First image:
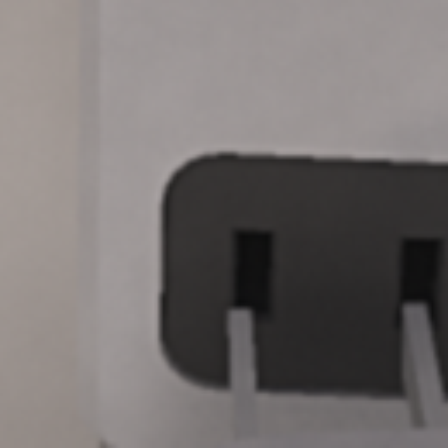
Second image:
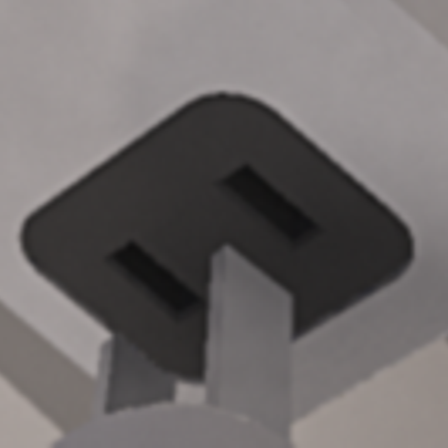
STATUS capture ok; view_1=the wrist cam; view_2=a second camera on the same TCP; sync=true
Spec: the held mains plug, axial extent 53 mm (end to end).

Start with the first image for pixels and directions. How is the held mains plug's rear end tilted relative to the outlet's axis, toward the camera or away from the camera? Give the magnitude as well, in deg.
0 degrees

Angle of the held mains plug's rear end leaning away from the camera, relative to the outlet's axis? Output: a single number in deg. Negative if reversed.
0

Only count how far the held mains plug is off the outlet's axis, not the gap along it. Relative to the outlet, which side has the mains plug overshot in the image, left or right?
Left

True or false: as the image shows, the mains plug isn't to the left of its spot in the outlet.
False

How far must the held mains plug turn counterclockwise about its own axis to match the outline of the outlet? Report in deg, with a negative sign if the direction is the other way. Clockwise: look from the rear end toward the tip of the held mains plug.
-2

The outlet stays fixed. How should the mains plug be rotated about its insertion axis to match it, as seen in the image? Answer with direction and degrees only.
clockwise 2 degrees

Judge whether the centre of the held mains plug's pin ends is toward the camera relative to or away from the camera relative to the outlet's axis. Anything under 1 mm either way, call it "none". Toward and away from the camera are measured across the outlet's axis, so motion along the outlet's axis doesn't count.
none
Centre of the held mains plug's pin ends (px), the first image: [326, 339]
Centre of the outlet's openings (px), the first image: [335, 279]
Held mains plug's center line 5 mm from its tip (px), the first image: [333, 393]
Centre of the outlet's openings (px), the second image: [211, 245]
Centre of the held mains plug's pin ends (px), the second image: [194, 316]
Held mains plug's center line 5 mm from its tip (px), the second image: [191, 373]
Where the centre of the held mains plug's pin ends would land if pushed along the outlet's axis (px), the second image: [202, 249]
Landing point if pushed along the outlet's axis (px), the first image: [324, 278]
